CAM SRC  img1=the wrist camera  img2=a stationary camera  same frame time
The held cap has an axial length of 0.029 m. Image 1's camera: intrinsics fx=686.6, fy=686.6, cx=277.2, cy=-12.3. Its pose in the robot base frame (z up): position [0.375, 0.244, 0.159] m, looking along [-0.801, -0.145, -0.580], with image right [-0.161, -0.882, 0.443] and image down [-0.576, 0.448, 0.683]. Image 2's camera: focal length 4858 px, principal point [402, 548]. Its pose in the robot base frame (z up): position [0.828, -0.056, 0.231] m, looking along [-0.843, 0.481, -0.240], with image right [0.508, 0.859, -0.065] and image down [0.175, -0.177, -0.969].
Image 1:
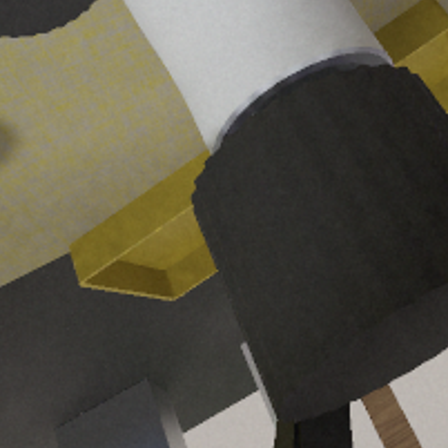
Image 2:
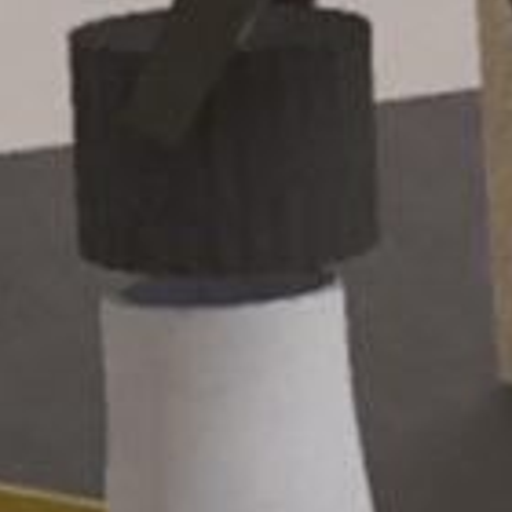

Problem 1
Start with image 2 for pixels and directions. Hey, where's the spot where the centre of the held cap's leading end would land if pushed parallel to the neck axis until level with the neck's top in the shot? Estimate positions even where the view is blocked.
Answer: [232, 283]
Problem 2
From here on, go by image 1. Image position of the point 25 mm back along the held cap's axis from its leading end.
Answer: [402, 310]
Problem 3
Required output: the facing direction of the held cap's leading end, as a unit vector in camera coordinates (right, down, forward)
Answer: [-0.43, -0.67, 0.61]
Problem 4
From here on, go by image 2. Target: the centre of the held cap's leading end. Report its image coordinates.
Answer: [229, 245]
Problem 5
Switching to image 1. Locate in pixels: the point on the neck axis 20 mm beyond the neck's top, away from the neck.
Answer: [376, 233]
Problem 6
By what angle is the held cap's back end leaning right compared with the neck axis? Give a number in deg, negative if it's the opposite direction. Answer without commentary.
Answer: -1
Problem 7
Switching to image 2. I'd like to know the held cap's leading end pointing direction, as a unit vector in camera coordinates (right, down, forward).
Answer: [0.04, 0.96, 0.27]
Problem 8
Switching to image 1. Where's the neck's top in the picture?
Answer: [308, 119]
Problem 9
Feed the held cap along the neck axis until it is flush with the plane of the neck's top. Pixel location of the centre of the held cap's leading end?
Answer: [298, 125]
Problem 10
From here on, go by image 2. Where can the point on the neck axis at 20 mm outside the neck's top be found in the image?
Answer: [209, 134]
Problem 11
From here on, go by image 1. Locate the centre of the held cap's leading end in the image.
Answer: [313, 152]
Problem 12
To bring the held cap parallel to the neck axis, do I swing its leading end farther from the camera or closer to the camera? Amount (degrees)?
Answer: closer, 2 degrees
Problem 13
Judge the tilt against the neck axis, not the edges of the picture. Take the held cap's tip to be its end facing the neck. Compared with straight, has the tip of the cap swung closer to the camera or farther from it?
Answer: farther
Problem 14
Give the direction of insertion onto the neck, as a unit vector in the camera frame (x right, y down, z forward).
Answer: [-0.44, -0.68, 0.58]
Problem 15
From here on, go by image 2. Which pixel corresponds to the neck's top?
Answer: [220, 286]
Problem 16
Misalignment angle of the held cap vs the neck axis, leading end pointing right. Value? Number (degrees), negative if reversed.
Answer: -2
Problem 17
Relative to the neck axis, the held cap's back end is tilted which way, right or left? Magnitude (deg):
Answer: right, 2 degrees
